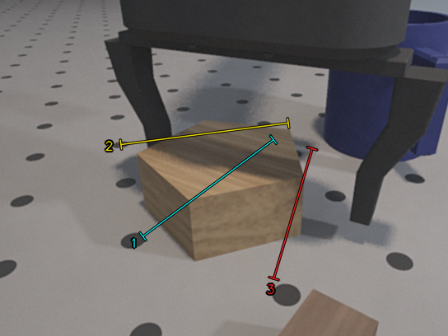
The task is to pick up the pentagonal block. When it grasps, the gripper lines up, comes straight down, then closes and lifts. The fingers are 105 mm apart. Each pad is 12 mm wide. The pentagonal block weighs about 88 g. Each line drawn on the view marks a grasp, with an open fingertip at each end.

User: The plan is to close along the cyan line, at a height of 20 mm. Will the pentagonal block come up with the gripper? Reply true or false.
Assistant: true
